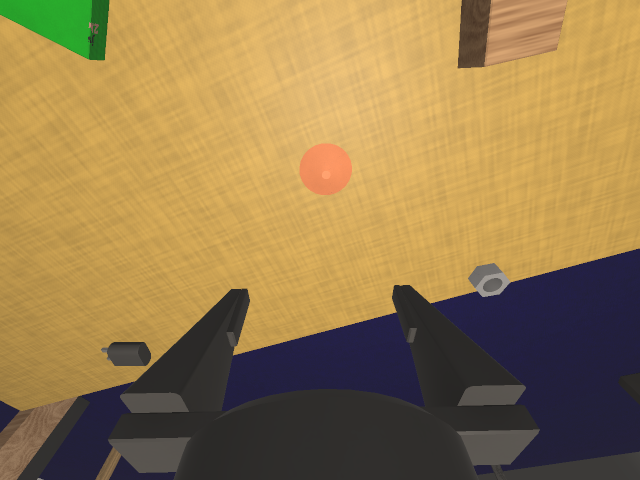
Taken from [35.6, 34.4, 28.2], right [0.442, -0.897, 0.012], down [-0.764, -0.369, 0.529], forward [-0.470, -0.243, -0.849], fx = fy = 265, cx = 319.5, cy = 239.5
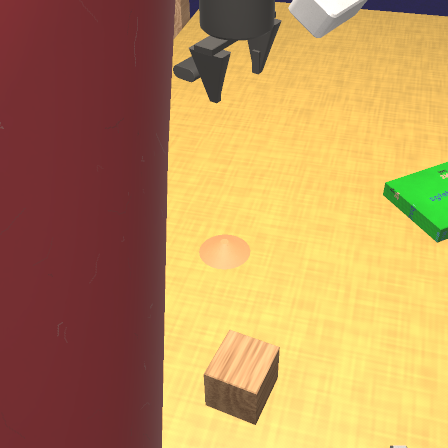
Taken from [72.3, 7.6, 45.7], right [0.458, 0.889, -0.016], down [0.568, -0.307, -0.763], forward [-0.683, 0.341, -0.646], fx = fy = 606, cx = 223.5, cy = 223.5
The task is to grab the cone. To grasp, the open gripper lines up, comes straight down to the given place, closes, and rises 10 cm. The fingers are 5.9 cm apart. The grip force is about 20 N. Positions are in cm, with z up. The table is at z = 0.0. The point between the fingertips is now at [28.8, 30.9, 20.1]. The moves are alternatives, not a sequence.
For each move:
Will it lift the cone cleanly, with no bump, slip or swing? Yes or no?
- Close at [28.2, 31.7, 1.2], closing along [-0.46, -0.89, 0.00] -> No
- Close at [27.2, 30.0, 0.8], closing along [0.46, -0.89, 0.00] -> No
